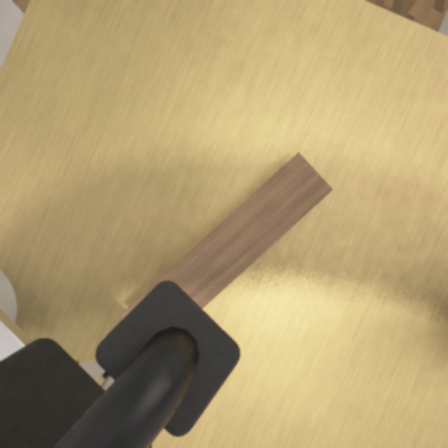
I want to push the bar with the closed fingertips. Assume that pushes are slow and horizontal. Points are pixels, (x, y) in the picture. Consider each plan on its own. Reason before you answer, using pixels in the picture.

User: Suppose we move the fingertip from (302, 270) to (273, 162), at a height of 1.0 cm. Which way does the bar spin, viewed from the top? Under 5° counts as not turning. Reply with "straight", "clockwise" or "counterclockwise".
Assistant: Center of mass: (226, 250)
Looking along the push, its line passes 5.0 cm right of the center of mass.
Pushing on the right turns it counterclockwise.
Answer: counterclockwise

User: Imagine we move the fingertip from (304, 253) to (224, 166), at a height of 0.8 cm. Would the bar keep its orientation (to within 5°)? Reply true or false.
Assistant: Center of mass: (226, 250)
Looking along the push, its line passes 4.1 cm right of the center of mass.
Pushing on the right turns it counterclockwise.
Answer: false

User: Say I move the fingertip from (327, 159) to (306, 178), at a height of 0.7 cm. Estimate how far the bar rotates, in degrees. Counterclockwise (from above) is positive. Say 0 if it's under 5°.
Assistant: Center of mass: (226, 250)
The line of the push goes through the center of mass.
That leaves almost no lever to turn it.
Answer: 0

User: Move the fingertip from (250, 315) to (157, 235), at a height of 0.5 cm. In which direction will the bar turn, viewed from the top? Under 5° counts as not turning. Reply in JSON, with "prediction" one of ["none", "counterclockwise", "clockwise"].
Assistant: Center of mass: (226, 250)
Looking along the push, its line passes 2.5 cm left of the center of mass.
Pushing on the left turns it clockwise.
Answer: {"prediction": "clockwise"}

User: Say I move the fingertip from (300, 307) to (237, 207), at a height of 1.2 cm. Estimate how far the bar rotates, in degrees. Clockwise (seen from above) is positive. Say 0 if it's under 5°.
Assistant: Center of mass: (226, 250)
Looking along the push, its line passes 2.4 cm right of the center of mass.
Pushing on the right turns it counterclockwise.
Answer: -28

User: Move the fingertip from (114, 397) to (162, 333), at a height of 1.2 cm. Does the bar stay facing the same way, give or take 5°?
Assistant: Center of mass: (226, 250)
Looking along the push, its line passes 0.1 cm left of the center of mass.
That leaves almost no lever to turn it.
Answer: Yes

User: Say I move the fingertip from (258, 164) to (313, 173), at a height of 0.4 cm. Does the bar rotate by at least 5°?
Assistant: Center of mass: (226, 250)
Looking along the push, its line passes 6.8 cm left of the center of mass.
Pushing on the left turns it clockwise.
Answer: Yes.

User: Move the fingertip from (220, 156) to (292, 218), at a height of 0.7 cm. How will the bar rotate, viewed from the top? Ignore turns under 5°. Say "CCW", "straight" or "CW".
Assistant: Center of mass: (226, 250)
Looking along the push, its line passes 5.0 cm left of the center of mass.
Pushing on the left turns it clockwise.
Answer: CW
